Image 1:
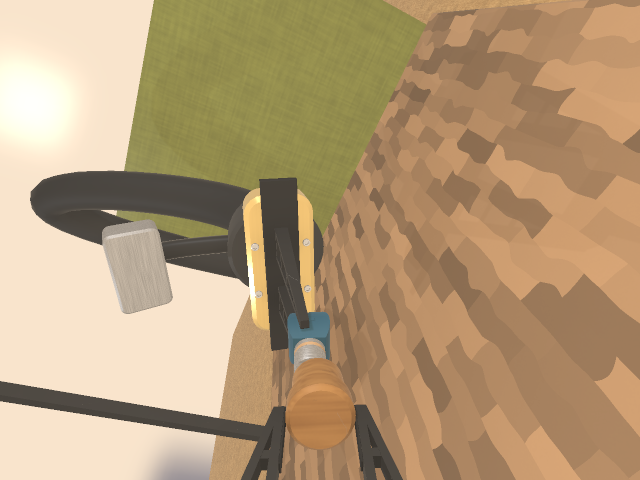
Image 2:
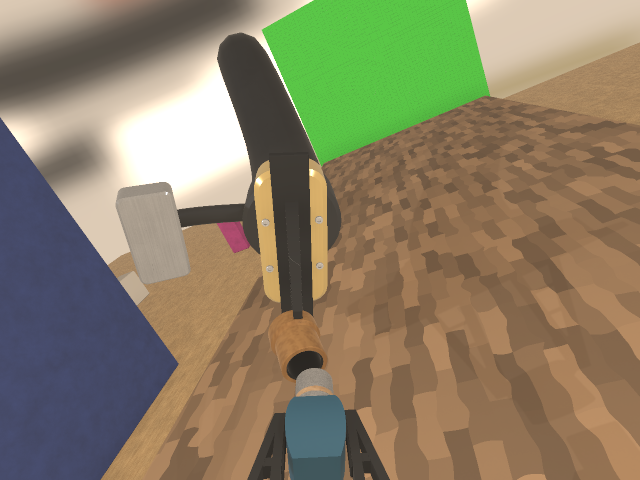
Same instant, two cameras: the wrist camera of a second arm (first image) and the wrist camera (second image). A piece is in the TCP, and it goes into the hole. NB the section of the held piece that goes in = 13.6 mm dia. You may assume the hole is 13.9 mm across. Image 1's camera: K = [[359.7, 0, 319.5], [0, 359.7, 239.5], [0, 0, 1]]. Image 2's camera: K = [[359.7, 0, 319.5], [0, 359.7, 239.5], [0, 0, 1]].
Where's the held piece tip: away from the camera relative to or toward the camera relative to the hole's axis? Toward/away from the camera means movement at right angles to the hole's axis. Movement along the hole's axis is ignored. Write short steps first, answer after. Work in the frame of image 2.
Image 2: tip at [314, 380], hole at [305, 365]
Image 1: tip at [310, 371], hole at [317, 381]
Let g be the gap along the axis, d the offset away from image 2's camera, and s the offset to the right in image 2
s ≈ 1.3 mm
In image 2 it looks 6.2 mm out along the axis: 0.73 g + 0.68 d = 6.2
In image 1 it looks -2.5 mm across the axis (right is positive): 0.96 d - 0.27 s = -2.5
Solving: g = 10.6 mm, d = -2.2 mm
=> toward
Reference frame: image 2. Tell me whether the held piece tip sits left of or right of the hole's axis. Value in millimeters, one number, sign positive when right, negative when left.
+1.3
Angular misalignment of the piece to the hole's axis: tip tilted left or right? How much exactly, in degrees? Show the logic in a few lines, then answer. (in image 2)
Tip at [314, 380]
30 mm back along its center line: [316, 460]
If it were straight, that would be at [341, 456]
The difference has a component of 25.1 px left
At about 3.41 px/mm, that's 25.1 / 3.41 = 7.4 mm
Its rear end leans asin(7.4 / 30) = 14° that way, so its tip points right
=> right, 14°
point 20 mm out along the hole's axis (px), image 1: [315, 359]
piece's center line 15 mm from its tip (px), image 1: [309, 347]
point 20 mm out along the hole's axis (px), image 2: [319, 406]
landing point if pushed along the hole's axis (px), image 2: [306, 360]
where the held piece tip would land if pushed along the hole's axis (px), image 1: [311, 384]
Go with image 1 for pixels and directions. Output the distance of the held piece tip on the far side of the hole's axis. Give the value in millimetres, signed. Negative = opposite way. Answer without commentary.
+0.7
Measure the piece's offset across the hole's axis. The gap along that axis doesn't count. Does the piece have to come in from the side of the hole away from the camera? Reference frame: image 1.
Yes
